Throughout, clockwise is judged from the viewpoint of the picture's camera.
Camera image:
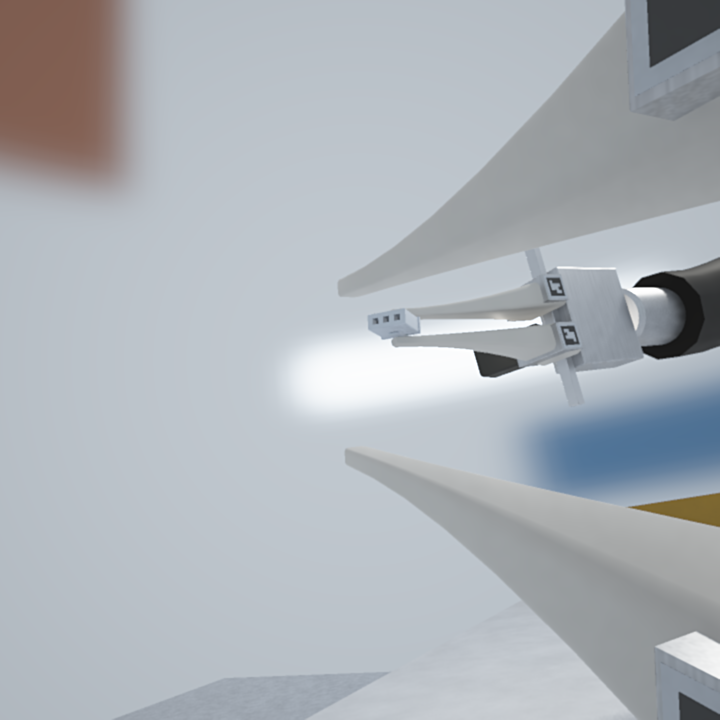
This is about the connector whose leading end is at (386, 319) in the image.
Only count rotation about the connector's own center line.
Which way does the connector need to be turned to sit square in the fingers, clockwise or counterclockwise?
counterclockwise
